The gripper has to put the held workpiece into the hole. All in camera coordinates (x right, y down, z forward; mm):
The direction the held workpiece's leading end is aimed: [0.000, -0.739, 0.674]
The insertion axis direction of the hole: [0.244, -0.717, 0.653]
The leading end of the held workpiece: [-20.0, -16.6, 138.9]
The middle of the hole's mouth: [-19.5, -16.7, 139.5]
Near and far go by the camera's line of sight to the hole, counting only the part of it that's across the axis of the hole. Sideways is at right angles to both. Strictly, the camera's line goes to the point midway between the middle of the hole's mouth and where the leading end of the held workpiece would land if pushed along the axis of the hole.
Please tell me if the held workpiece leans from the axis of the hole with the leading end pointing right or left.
left
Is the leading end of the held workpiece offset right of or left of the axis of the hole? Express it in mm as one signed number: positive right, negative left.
-0.5
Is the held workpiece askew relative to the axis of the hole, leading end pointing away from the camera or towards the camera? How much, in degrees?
away, 6.3°
